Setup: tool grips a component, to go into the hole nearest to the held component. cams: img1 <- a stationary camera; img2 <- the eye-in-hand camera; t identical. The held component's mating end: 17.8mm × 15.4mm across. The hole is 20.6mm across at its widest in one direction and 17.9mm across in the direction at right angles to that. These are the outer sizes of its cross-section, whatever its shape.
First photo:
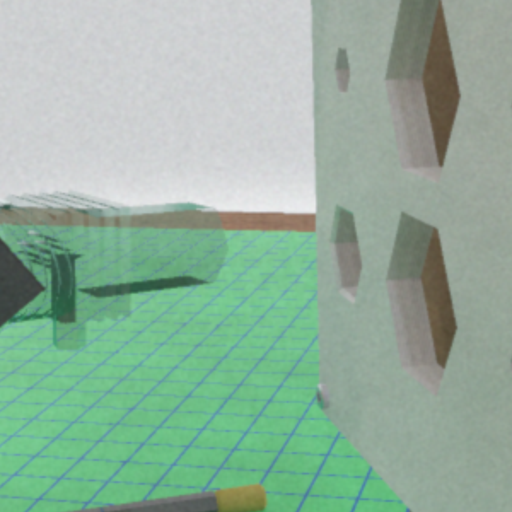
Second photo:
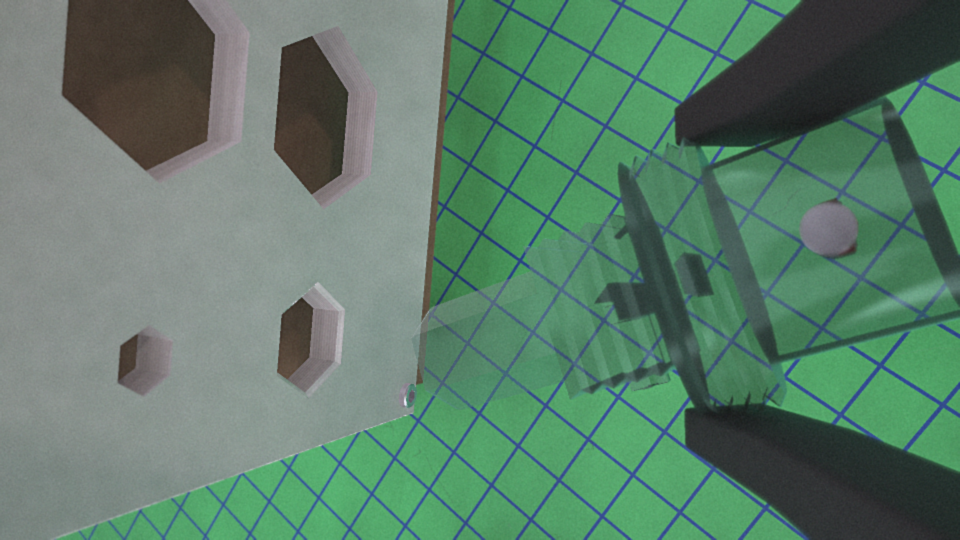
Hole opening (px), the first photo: (345, 253)
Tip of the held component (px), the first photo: (204, 241)
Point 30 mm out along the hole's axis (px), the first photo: (207, 265)
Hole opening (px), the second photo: (313, 340)
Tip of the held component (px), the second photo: (441, 359)
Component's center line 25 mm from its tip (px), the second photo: (576, 316)
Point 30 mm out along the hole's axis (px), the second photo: (452, 362)
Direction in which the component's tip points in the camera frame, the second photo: [-0.84, 0.32, 0.45]
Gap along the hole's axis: 31 mm
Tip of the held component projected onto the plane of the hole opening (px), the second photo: (295, 336)
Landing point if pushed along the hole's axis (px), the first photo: (346, 230)
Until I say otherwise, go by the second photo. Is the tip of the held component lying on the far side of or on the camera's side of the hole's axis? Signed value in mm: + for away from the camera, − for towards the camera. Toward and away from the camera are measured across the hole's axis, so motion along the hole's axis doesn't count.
-5
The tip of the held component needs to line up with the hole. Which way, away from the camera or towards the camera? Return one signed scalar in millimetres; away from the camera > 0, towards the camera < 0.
+5
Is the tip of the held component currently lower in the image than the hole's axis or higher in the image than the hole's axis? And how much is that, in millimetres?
0 mm
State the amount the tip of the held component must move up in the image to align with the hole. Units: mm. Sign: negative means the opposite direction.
0
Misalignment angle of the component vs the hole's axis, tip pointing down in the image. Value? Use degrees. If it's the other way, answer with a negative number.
+22
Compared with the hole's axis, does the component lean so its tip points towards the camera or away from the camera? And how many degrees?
Away, 8°
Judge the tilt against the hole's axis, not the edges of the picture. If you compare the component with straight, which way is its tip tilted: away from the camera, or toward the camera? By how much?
Away from the camera, 8 degrees
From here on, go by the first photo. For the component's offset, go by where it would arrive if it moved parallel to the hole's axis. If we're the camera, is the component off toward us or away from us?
toward us
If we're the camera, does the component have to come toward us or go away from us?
away from us
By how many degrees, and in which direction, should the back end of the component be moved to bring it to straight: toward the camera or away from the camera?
24°, away from the camera
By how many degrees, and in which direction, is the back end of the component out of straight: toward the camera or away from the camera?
24°, toward the camera
